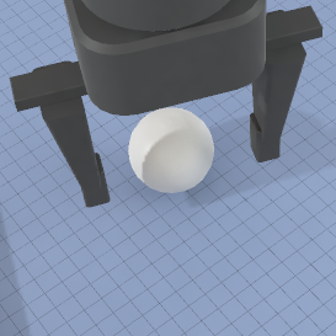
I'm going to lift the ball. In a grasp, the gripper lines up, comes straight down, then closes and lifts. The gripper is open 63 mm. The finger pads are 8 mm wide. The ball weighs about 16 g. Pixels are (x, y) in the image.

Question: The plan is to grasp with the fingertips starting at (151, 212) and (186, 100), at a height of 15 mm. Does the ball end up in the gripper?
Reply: Yes.
